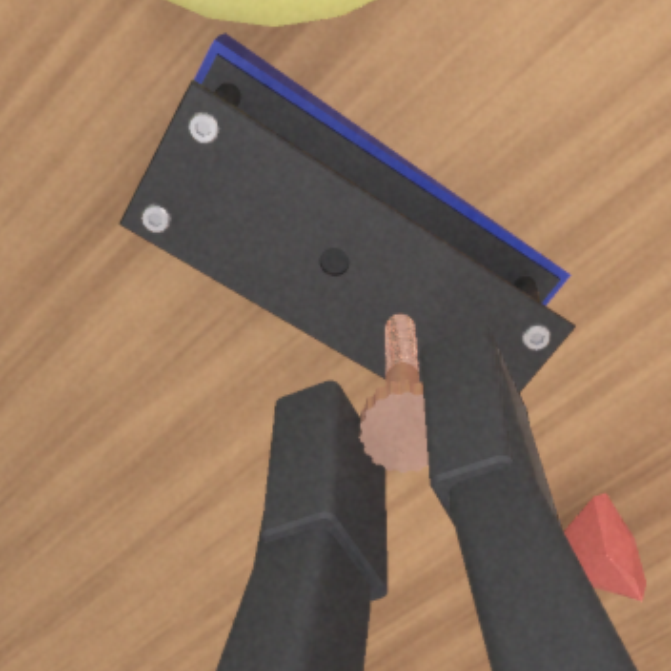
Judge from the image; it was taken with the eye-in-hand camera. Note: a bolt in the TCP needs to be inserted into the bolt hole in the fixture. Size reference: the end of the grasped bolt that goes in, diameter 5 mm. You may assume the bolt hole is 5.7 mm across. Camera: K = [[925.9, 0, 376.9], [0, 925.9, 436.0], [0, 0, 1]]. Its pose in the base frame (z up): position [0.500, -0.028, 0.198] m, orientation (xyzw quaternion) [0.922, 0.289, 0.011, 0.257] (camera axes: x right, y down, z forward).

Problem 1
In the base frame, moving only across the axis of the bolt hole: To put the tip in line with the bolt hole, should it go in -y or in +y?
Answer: -y
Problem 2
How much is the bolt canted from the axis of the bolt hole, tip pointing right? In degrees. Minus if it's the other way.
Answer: -1
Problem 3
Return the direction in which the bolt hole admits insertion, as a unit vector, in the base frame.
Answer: [-0.11, 0.00, -0.99]
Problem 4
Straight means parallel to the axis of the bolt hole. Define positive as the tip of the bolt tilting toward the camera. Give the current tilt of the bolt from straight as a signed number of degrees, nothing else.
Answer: -5
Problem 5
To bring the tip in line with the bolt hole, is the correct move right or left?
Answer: Left
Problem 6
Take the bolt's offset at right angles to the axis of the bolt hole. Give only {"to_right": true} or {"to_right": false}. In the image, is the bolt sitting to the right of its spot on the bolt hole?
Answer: {"to_right": true}
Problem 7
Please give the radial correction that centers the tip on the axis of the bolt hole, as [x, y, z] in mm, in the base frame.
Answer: [-11.4, -6.0, 1.2]
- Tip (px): (400, 327)
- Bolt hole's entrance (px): (334, 262)
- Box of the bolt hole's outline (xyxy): [319, 247, 349, 276]
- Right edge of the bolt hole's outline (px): (349, 264)
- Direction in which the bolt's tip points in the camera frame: [0.00, -0.47, 0.88]
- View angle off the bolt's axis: 21°
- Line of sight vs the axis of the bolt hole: 22°
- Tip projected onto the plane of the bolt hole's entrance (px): (402, 268)
